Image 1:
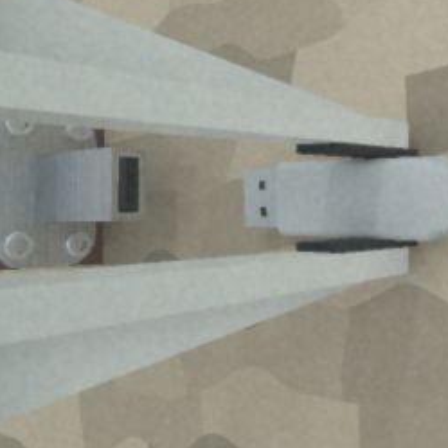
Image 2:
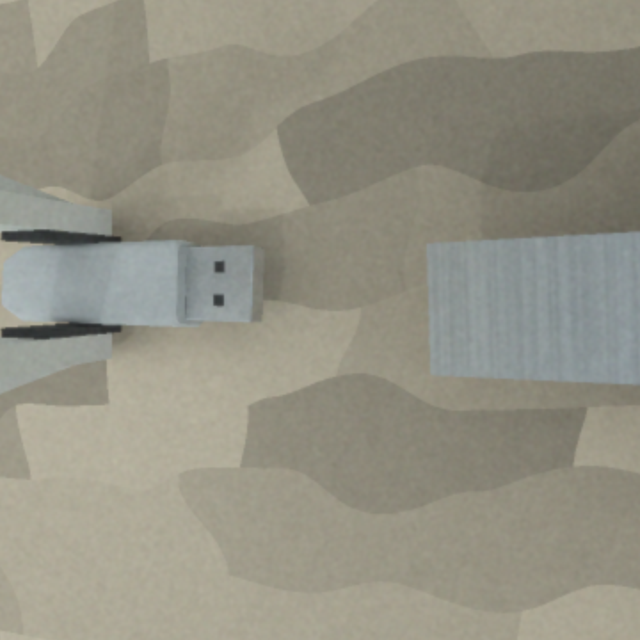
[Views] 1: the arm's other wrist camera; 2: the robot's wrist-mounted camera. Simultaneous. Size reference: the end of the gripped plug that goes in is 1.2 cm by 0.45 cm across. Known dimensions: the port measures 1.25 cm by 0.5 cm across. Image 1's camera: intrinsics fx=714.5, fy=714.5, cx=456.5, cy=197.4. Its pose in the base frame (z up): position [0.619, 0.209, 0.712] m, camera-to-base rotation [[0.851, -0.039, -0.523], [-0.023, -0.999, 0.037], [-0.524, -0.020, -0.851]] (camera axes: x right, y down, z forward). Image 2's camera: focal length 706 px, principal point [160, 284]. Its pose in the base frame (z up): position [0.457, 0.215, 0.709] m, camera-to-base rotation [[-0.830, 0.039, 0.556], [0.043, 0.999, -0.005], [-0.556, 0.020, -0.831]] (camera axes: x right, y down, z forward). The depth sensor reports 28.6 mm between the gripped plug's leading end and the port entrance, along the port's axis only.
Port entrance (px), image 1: [128, 184]
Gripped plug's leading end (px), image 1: [252, 197]
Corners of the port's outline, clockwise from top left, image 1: [118, 155], [139, 156], [139, 213], [118, 213]
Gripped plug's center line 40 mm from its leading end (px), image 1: [407, 197]
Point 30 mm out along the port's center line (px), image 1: [222, 179]
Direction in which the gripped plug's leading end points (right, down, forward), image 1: [-0.84, 0.00, 0.54]
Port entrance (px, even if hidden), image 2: [436, 307]
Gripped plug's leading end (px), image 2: [258, 284]
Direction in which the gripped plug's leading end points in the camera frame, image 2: [0.84, 0.00, -0.54]
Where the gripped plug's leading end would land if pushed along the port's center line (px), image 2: [450, 279]
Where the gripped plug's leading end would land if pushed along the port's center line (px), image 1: [164, 201]
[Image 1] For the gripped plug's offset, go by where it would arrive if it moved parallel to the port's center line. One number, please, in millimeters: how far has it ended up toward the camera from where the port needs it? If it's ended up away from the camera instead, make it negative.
-8.6 mm
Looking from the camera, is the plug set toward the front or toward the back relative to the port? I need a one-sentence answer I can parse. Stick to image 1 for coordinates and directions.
It is set toward the back.
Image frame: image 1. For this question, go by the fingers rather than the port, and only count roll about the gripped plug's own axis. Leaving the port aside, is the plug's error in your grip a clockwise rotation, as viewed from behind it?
No
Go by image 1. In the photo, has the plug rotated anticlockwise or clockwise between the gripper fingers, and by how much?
It has rotated 3.3° anticlockwise between the fingers.
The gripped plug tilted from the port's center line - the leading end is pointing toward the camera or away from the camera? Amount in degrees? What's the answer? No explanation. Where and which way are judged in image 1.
Away, 1.2°
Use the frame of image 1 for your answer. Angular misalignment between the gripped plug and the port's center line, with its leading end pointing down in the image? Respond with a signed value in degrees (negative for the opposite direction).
-1.4
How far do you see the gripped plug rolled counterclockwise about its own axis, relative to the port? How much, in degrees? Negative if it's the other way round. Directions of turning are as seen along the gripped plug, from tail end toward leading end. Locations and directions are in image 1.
4.5
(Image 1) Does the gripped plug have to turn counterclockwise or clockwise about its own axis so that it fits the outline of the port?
Clockwise
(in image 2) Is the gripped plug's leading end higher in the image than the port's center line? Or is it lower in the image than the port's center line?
Higher
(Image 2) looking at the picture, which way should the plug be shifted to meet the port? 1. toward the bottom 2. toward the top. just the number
1
